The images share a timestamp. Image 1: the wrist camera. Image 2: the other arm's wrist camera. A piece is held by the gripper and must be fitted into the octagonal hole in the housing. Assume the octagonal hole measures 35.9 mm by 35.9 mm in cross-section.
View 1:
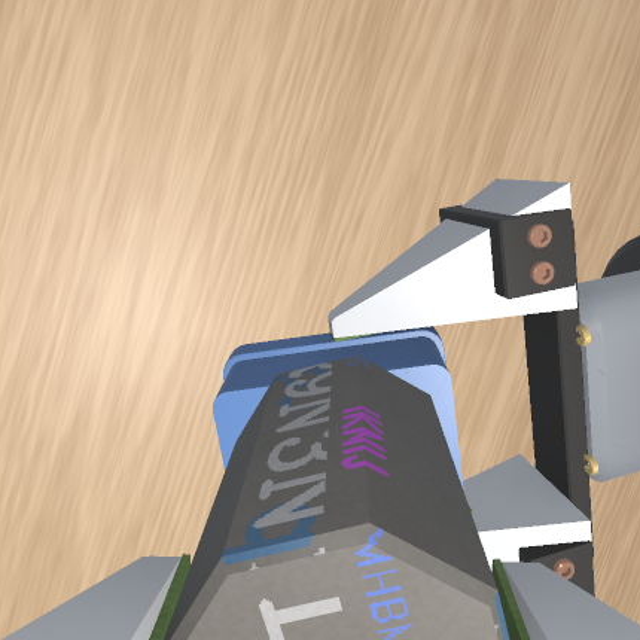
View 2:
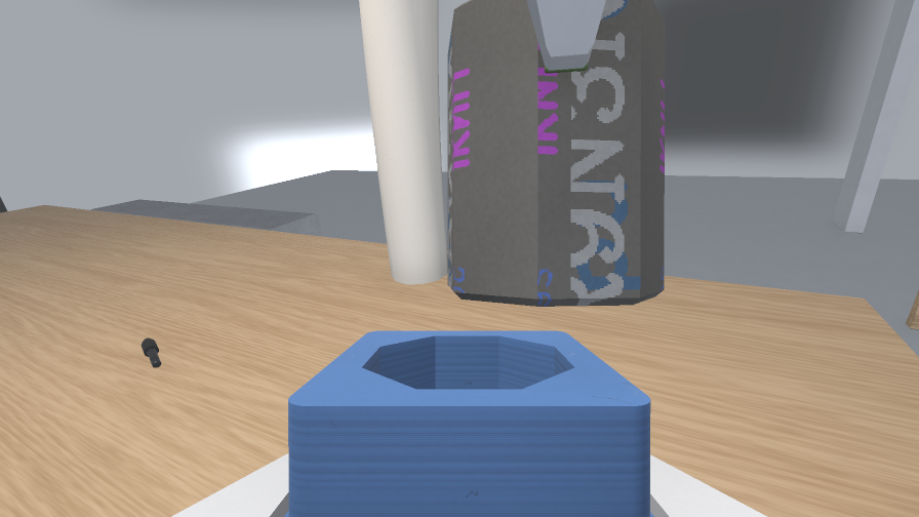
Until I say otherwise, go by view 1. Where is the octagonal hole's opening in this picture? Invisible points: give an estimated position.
(345, 486)
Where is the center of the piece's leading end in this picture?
(342, 452)
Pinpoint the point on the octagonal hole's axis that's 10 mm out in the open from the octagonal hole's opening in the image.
(345, 517)
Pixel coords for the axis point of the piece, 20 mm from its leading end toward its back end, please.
(342, 523)
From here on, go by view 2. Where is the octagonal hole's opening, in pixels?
(467, 356)
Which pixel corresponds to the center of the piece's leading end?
(547, 293)
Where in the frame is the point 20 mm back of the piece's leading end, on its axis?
(547, 184)
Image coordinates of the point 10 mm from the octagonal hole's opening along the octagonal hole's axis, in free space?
(467, 302)
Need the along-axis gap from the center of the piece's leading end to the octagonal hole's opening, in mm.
11.8
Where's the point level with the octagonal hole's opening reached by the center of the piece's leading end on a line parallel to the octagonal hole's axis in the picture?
(547, 358)
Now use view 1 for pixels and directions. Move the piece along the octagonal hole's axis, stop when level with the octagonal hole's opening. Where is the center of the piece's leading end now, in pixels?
(343, 421)
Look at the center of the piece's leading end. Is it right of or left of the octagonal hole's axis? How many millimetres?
0.5 mm left
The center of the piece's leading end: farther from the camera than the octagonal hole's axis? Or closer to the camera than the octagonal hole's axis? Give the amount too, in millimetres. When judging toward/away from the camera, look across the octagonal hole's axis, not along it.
14.7 mm closer
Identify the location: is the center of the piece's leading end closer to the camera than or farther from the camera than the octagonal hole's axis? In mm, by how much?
14.7 mm closer
